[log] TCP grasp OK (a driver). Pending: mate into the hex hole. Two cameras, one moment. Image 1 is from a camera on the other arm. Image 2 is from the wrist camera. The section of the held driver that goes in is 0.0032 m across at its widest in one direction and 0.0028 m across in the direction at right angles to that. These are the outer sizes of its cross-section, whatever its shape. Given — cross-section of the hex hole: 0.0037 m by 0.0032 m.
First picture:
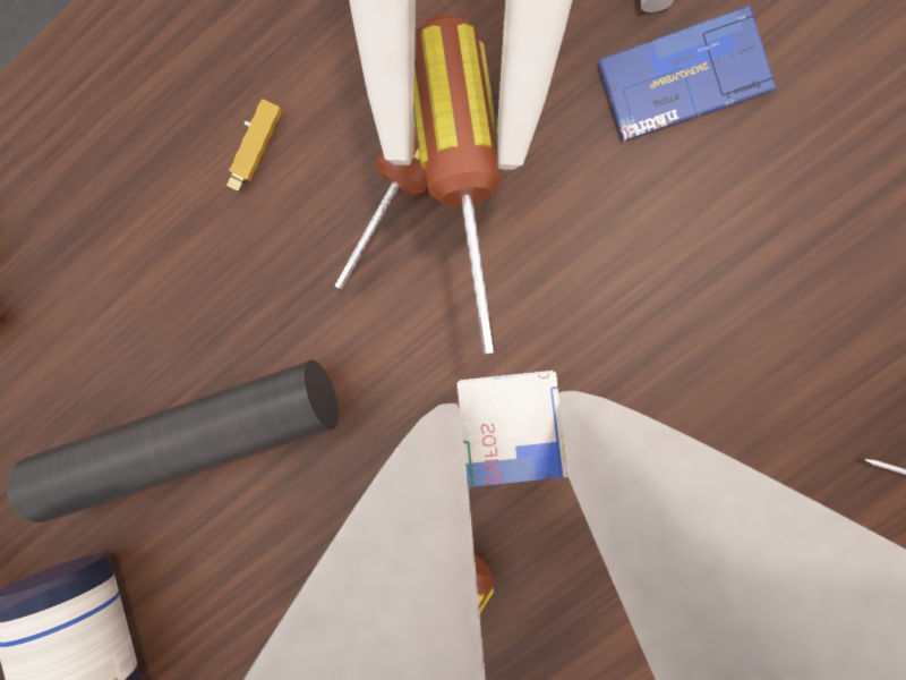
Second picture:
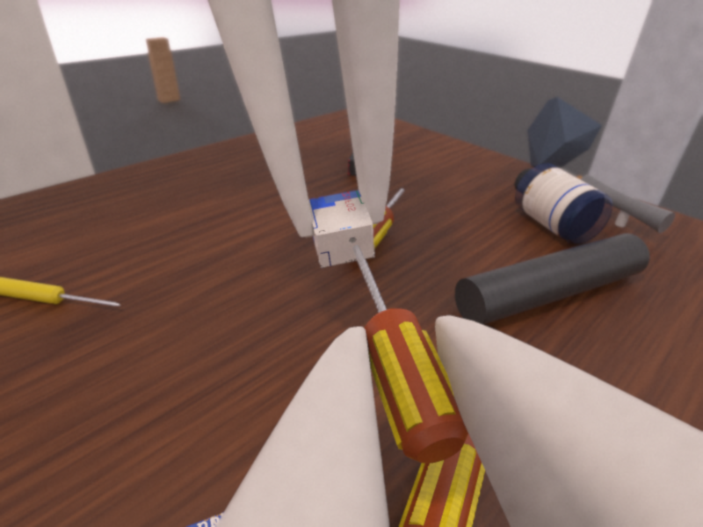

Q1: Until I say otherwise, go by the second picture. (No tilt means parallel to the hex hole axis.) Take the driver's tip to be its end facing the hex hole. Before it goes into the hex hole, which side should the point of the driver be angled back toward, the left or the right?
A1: It should be angled back toward the right.

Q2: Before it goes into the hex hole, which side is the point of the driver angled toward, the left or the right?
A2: It's angled toward the left.

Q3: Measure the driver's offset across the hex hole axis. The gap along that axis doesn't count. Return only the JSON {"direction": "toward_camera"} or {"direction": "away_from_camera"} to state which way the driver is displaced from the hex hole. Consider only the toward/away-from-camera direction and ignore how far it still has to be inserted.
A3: {"direction": "toward_camera"}
